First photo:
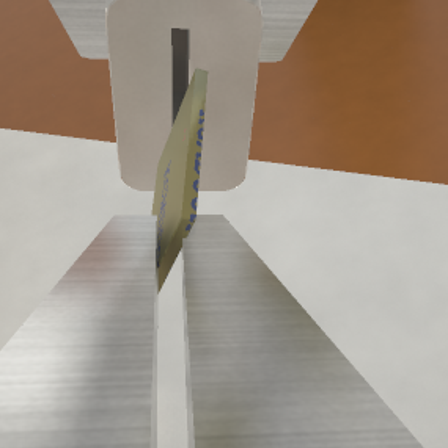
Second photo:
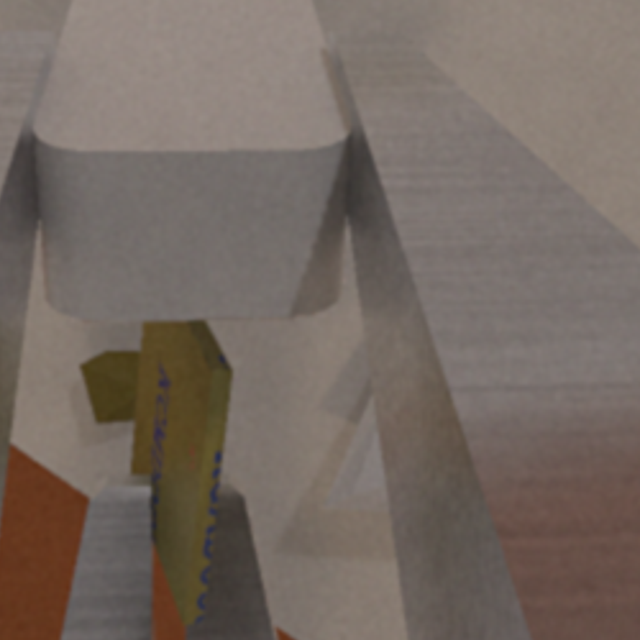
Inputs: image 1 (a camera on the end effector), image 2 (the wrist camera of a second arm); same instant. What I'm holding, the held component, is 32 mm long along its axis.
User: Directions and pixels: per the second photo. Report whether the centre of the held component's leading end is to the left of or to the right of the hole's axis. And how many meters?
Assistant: 0.000 m
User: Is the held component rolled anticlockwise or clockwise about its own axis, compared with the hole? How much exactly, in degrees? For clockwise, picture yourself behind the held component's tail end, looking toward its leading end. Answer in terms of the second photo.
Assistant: clockwise, 16 degrees
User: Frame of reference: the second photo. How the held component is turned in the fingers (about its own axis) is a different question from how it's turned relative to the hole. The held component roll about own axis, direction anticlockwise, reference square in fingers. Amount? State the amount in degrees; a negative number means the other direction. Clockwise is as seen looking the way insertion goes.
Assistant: -16
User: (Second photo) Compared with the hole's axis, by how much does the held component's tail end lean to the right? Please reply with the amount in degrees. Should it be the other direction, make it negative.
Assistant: -6
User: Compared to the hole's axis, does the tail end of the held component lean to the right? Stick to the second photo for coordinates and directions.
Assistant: no
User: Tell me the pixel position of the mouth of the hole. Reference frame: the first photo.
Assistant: (180, 86)
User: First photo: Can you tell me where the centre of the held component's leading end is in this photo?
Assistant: (181, 119)
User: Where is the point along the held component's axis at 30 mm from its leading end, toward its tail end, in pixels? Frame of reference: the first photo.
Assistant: (166, 255)
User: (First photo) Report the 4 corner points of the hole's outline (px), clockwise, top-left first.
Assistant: (171, 28), (189, 28), (187, 136), (172, 136)
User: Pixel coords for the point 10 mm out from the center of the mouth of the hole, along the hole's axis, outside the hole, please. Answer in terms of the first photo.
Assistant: (181, 124)
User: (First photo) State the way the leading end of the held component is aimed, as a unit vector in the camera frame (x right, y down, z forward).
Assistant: [0.02, -0.82, 0.57]
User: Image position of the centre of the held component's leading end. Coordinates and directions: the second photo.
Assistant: (188, 303)
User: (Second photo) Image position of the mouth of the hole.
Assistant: (187, 221)
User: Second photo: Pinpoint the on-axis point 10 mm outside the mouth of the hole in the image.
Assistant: (188, 308)
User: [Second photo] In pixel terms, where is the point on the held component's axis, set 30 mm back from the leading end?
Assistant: (164, 532)
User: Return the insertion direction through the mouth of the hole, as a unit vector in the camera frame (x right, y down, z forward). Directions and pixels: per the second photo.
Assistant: [0.03, -0.91, -0.41]
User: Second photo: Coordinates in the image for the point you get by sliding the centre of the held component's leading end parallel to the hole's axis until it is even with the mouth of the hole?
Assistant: (187, 223)
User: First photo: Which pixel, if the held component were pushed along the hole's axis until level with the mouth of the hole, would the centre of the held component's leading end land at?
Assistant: (180, 84)
